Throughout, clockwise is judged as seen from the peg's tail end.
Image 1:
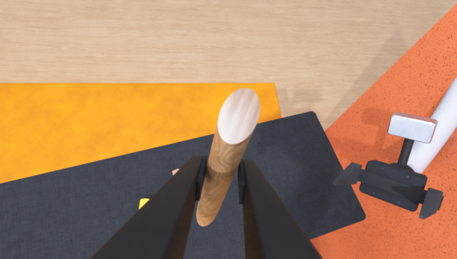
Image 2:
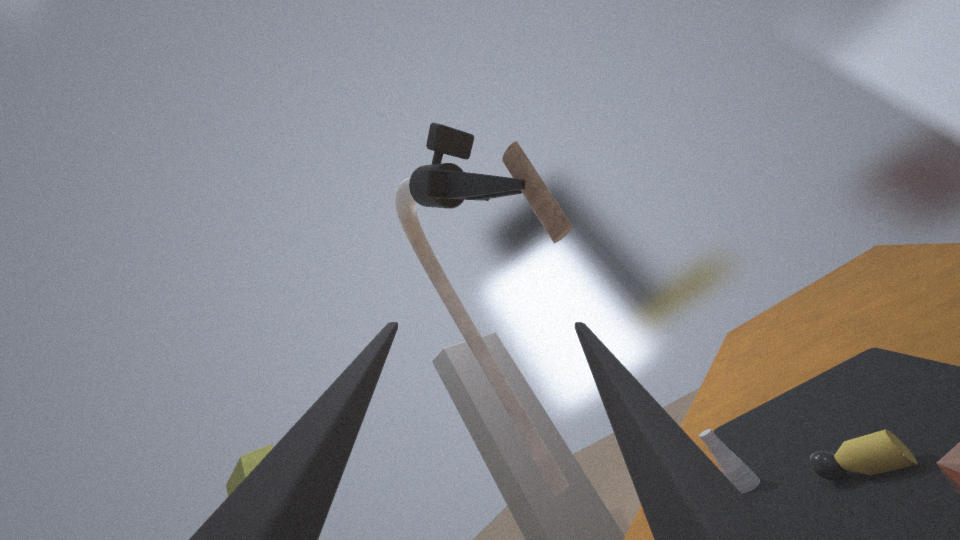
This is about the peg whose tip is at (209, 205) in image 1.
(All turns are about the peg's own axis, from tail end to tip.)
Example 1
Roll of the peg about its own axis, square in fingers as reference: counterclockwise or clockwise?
Clockwise
